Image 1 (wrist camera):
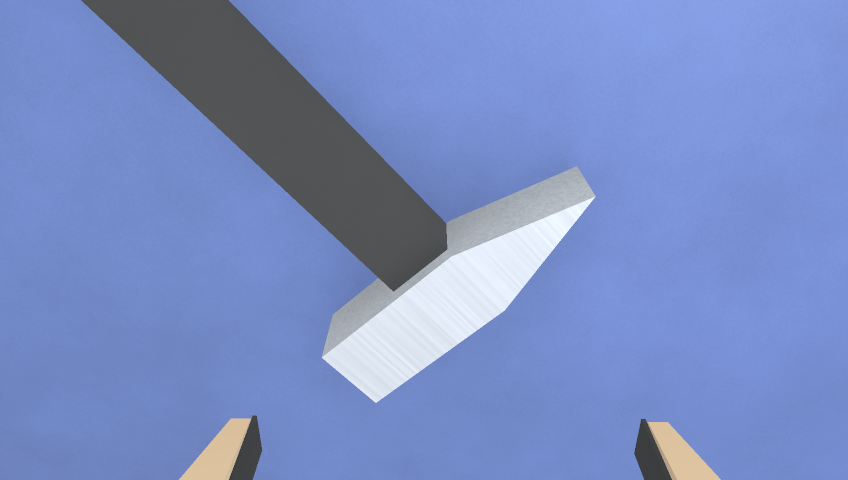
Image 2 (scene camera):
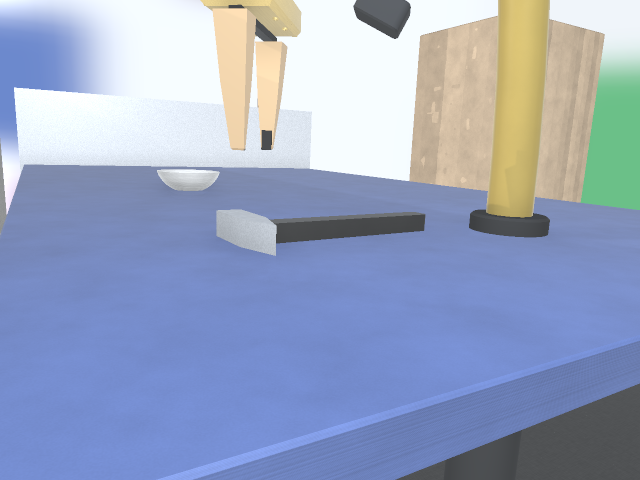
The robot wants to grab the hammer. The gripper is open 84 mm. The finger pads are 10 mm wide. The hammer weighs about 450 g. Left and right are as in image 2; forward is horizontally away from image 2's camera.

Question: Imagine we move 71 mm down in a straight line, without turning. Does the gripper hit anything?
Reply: No.
